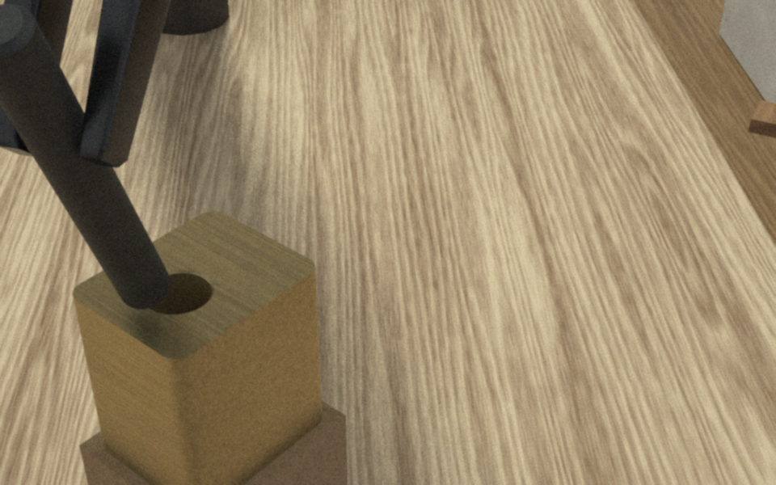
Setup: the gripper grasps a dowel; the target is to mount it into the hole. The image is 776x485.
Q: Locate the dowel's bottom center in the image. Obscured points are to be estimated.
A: (146, 289)

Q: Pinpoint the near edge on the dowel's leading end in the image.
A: (150, 305)

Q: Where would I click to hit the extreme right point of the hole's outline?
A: (211, 286)

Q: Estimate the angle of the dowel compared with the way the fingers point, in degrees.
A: 65.3°

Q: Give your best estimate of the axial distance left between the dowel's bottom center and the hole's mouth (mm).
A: 2.8 mm

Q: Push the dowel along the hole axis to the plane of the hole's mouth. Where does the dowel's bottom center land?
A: (148, 301)

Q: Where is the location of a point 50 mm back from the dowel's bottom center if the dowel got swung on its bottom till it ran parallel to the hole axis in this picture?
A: (106, 32)

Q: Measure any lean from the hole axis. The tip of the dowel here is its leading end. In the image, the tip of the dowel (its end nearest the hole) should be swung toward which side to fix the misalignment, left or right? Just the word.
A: left

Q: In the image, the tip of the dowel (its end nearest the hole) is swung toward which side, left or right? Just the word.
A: right

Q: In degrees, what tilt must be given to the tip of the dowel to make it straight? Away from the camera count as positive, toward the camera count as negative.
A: -21.2°

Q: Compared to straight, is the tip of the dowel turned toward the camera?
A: No

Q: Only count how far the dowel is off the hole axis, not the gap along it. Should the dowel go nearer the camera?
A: No

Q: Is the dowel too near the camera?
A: Yes

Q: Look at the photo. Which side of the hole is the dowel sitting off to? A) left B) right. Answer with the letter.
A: A

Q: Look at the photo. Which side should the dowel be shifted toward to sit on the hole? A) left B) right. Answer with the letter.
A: B
